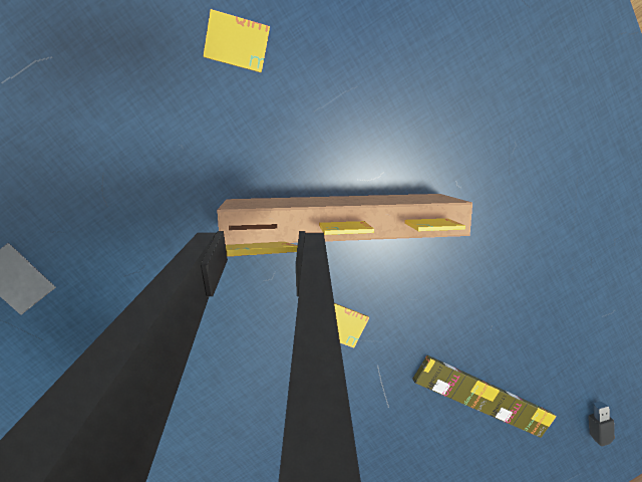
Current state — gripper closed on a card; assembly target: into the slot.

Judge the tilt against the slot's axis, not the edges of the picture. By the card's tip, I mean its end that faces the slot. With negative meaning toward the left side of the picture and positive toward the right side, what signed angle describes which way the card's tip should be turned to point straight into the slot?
+8°

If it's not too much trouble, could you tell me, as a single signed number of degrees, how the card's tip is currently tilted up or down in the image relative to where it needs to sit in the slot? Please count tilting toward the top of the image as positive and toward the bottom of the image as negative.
-10°

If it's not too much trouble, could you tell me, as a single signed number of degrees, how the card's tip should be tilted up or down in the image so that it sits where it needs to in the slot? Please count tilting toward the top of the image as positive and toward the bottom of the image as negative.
+10°

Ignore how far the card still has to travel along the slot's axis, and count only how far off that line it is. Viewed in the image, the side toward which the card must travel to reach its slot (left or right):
Left

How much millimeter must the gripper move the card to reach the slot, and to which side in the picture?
2.6 mm to the left
